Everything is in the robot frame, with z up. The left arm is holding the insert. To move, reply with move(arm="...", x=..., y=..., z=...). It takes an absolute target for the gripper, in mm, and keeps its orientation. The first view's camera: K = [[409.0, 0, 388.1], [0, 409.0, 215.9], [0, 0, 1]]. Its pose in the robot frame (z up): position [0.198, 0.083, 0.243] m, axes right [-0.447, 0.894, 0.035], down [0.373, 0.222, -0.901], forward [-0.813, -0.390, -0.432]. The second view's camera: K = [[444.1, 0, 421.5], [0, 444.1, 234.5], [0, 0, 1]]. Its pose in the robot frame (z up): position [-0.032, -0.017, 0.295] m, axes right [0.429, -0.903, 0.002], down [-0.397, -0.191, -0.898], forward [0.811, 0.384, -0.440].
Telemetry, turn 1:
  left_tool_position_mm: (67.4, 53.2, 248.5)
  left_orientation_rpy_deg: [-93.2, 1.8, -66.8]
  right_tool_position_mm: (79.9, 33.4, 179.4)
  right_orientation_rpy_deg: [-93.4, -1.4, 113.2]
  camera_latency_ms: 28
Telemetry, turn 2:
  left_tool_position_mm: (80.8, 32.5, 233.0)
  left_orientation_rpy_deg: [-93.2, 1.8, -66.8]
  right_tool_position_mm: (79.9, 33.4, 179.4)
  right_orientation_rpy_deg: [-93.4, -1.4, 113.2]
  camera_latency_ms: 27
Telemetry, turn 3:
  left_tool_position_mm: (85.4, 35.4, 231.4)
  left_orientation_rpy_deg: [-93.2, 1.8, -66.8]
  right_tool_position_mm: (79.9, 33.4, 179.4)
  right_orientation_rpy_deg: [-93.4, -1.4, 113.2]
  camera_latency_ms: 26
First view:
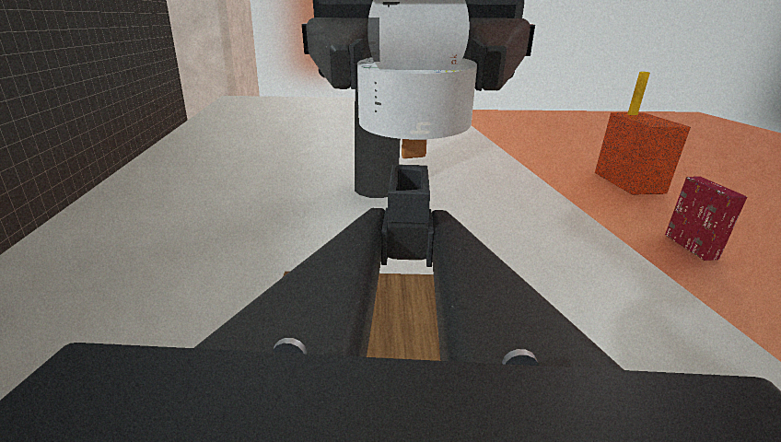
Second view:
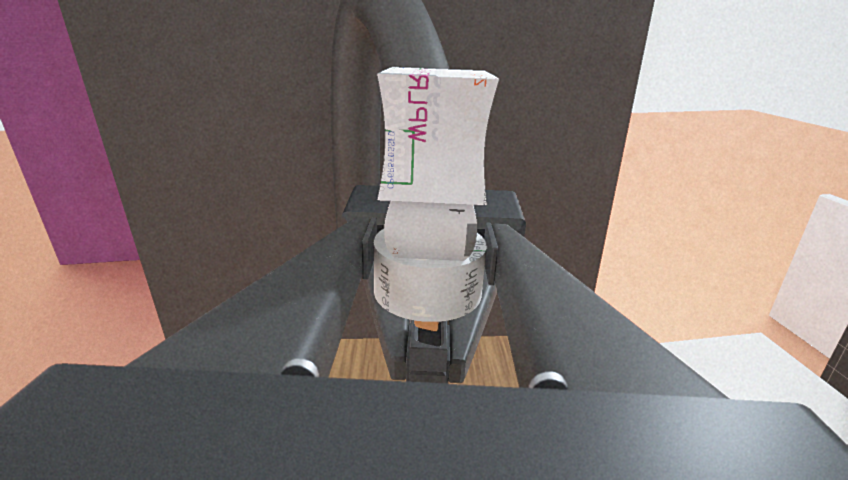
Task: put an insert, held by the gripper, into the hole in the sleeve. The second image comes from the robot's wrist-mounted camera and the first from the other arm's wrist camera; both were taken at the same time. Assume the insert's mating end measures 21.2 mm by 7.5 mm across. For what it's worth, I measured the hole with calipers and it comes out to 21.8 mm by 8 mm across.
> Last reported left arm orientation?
[-93.2, 1.8, -66.8]
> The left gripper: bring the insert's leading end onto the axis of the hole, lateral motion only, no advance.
move(arm="left", x=90.5, y=36.4, z=231.4)
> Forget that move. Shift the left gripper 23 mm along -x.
move(arm="left", x=62.4, y=35.4, z=231.4)
